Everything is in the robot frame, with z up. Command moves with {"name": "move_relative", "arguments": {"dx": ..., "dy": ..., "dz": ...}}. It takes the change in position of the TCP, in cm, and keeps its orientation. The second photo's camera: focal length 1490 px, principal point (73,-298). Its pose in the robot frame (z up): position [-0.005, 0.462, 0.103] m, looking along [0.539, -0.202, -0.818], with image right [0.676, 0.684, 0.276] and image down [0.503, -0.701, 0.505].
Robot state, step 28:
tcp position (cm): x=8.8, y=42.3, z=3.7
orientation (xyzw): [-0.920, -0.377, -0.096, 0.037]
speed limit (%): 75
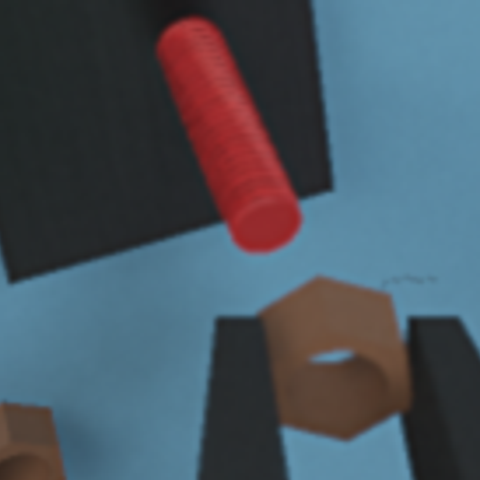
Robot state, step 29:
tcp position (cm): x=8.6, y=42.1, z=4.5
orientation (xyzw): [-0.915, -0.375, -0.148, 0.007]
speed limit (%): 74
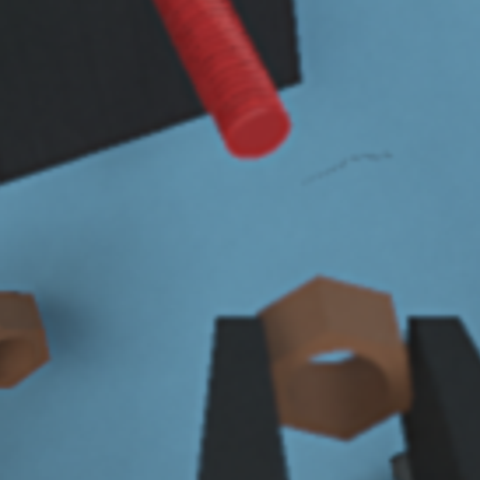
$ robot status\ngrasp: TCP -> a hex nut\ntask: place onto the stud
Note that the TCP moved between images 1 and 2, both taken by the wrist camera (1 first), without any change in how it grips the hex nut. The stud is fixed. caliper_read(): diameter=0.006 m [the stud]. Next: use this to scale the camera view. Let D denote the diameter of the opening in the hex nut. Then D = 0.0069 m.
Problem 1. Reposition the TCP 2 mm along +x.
{"name": "move_relative", "arguments": {"dx": 0.2, "dy": 0.0, "dz": 0.0}}
